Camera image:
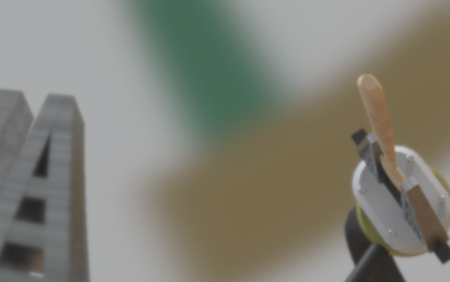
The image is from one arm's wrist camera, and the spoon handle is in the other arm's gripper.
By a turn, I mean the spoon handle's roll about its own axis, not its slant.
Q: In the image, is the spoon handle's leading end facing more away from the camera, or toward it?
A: Toward
